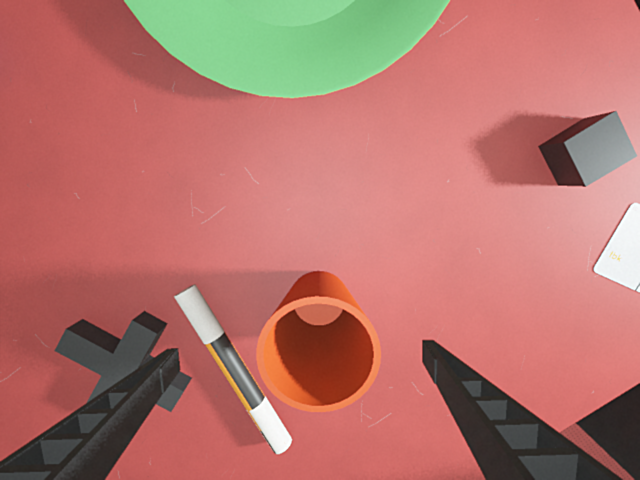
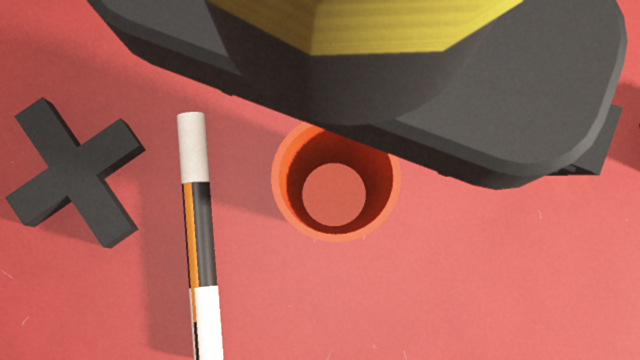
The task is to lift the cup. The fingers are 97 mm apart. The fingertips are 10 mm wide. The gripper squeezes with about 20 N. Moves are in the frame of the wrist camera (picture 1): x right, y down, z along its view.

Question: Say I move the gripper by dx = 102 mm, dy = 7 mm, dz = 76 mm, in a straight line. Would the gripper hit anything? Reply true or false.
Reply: true

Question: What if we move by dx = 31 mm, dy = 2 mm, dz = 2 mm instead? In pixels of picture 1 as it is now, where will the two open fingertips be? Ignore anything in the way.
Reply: [256, 361] and [496, 353]
